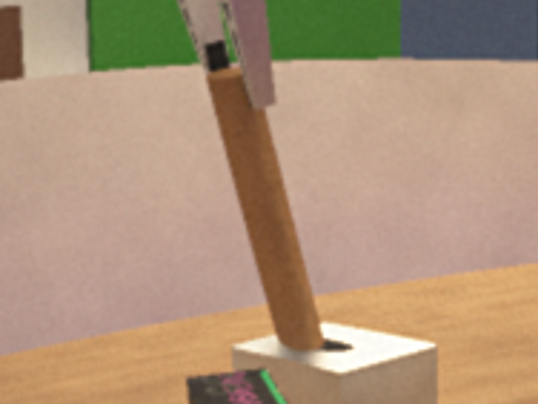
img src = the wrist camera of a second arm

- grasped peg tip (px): [300, 337]
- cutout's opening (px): [319, 343]
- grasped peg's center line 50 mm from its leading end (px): [261, 194]
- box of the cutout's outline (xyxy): [284, 336, 355, 352]
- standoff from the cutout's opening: 3 mm
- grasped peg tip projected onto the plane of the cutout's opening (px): [300, 345]
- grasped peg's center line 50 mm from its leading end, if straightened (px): [293, 185]
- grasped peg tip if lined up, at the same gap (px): [318, 335]

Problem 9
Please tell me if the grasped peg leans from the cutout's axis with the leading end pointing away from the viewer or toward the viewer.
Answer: away

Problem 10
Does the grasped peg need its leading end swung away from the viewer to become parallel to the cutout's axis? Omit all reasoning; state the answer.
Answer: no

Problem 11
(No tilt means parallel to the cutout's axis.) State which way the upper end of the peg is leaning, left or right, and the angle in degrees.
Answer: Left, 11 degrees

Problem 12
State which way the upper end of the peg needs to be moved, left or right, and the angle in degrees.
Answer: Right, 11 degrees

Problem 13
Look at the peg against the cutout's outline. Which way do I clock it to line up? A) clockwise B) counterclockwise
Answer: B

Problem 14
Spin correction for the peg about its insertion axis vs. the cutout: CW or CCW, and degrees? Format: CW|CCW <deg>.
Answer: CCW 19

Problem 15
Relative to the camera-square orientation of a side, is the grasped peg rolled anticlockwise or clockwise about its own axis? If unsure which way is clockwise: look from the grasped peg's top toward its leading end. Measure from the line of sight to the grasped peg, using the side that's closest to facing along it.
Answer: anticlockwise

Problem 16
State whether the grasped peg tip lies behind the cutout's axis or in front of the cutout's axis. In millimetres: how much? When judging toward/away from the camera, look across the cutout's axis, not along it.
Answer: Can't tell exactly from this view: probably between 10 mm in front and 7 mm behind. I'd look again from closer, or from another side.
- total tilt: 14°
